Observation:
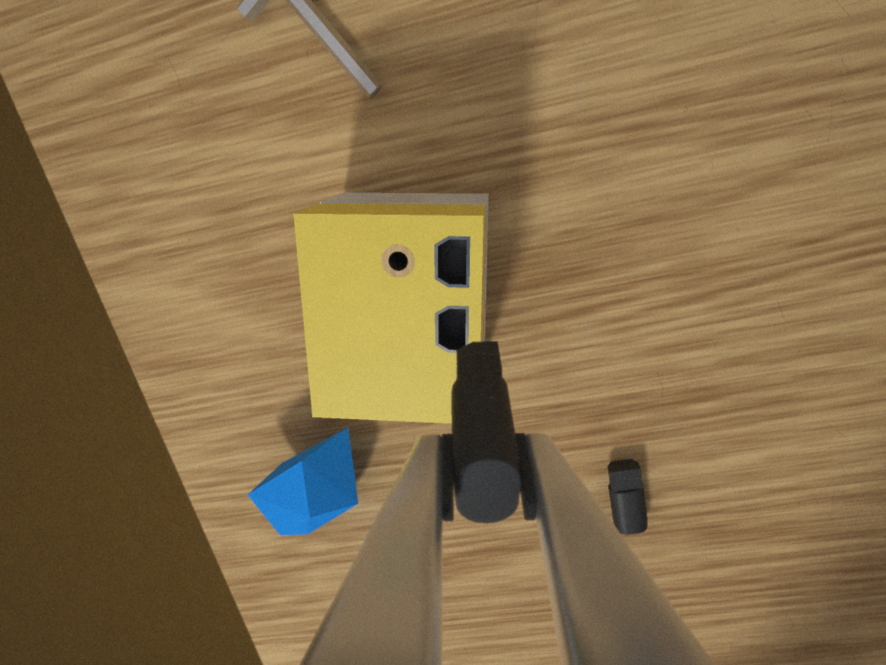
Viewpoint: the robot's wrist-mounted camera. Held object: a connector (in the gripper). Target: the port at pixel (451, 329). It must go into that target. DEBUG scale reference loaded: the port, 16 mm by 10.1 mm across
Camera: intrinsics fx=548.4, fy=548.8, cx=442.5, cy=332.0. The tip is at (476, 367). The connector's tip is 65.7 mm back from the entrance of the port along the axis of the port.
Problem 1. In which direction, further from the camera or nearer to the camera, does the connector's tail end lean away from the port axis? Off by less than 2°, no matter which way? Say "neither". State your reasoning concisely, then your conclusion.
If it were straight, the connector would be seen about 24° from end-on
It's seen about 36° from end-on
Its tail end leans 36 - 24 = 12° further from the camera, so its tip points nearer to the camera
=> Further
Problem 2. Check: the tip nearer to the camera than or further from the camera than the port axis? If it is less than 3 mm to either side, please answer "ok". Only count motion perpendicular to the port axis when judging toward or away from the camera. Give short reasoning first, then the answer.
Tip at (476, 367), port at (451, 329)
Gap along the axis ≈ 65.7 mm
Pushed straight in, it lands at (483, 293)
Its miss has a component of 40.7 px nearer to the camera
Scale that way ≈ 2.64 px/mm
Offset = 40.7 / 2.64 = 15.4 mm
=> Nearer
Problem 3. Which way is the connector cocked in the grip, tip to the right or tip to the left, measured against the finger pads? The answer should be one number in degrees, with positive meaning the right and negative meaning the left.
0
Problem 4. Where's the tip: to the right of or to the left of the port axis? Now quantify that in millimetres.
9.0 mm right
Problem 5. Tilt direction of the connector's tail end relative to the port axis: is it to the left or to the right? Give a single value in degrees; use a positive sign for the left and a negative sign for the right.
-7
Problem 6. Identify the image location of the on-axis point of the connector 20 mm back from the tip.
(481, 423)
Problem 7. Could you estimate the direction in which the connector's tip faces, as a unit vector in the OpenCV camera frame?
[0.00, -0.53, 0.85]
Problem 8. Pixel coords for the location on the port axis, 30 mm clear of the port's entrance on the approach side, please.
(444, 361)
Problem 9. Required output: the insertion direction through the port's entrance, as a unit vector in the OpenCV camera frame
[0.10, -0.34, 0.94]
